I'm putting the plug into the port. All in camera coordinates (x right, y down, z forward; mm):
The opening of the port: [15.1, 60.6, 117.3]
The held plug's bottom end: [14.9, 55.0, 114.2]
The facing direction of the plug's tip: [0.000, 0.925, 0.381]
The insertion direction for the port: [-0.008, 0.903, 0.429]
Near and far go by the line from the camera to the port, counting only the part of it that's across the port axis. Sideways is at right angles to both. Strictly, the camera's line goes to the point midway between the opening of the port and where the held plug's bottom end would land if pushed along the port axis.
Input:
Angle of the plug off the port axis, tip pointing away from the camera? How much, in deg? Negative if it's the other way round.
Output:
-3
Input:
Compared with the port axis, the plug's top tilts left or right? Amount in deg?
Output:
left, 1°
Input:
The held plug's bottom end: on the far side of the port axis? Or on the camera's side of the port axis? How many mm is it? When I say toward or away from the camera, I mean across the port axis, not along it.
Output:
camera's side, 0.5 mm
